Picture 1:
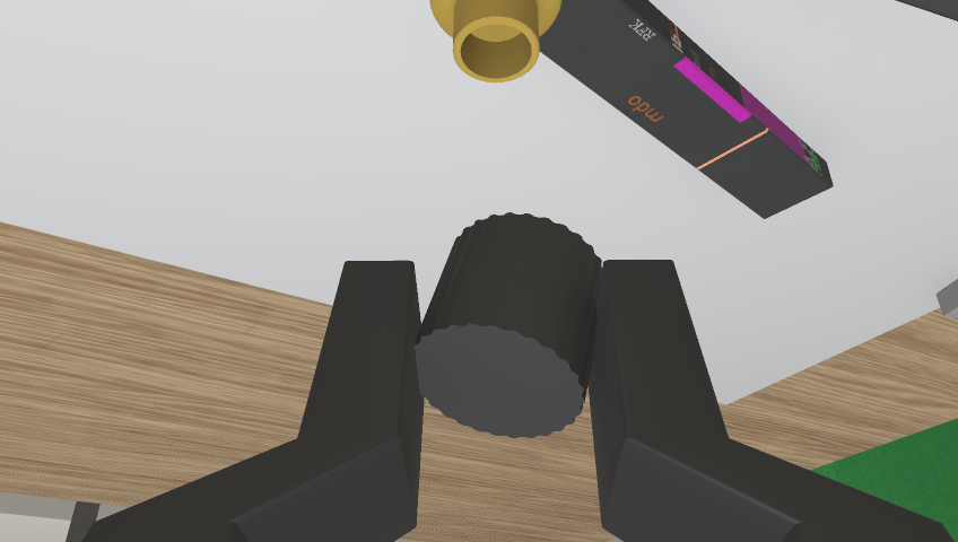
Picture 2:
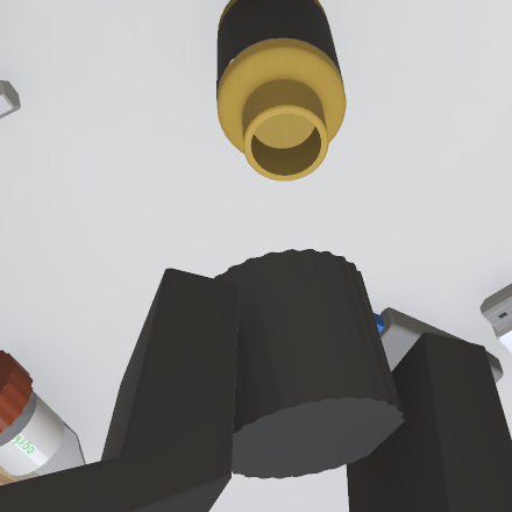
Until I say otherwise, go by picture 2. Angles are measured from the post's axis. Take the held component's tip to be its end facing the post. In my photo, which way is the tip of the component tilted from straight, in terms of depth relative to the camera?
Toward the camera
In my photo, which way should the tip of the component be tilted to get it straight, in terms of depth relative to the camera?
Away from the camera
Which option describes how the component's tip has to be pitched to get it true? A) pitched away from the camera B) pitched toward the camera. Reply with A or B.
A
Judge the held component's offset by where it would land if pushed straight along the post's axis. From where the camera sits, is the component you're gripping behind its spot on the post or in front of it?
In front
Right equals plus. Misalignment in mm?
-3.2 mm
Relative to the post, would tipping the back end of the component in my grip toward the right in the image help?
No
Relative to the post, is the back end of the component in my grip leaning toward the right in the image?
Yes
